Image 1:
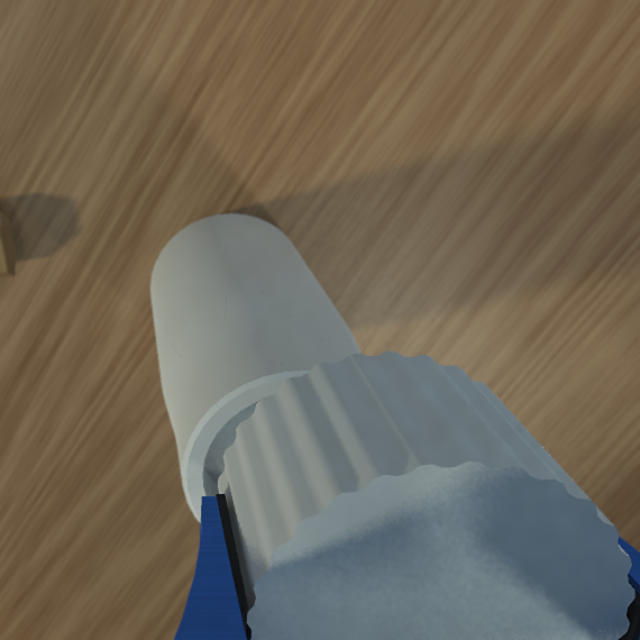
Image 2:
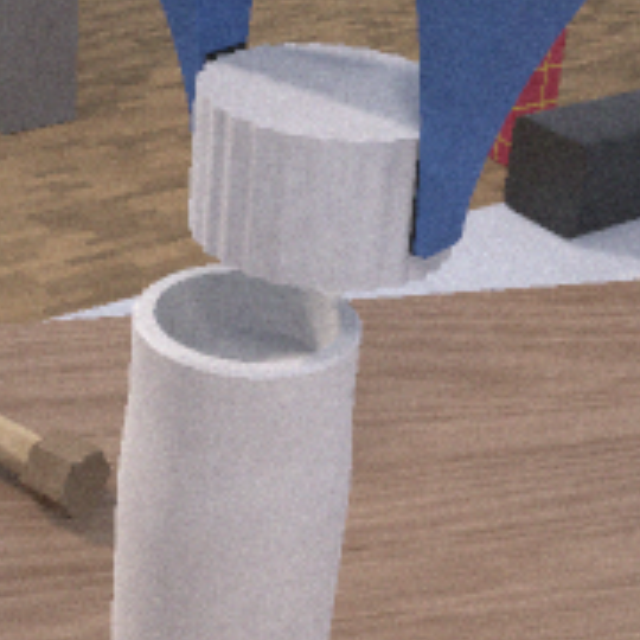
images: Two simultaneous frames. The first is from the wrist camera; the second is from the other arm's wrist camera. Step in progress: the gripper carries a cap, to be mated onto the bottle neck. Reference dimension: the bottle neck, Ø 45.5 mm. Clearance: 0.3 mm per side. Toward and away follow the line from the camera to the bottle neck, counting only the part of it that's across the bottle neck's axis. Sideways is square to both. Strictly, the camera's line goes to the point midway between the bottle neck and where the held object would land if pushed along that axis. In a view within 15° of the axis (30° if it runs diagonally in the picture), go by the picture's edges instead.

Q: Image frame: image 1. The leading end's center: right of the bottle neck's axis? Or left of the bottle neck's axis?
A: right
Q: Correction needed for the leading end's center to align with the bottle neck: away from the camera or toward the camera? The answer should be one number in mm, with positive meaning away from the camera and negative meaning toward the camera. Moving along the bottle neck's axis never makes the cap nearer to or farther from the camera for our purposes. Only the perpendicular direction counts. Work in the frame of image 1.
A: 7.1
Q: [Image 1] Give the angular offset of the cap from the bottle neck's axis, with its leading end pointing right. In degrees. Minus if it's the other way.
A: 0
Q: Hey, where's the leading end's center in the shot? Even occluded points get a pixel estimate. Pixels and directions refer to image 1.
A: (368,485)
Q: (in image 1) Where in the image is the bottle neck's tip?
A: (296,473)
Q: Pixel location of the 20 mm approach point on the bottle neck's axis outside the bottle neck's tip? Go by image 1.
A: (322,544)
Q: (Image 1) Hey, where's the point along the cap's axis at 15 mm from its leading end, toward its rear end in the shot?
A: (399,547)
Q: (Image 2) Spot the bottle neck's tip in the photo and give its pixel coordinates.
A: (247,314)
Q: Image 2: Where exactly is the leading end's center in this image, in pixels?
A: (321,229)
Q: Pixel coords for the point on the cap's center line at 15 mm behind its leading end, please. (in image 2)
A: (327,158)
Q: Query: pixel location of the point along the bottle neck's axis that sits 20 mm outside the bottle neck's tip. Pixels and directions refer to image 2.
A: (254,223)
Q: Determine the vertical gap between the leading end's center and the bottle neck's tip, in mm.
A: 18.3 mm
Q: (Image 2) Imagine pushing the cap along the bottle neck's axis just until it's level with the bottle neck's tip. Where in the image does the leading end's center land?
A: (312,311)
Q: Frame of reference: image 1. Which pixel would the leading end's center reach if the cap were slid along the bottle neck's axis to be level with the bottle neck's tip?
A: (338,425)
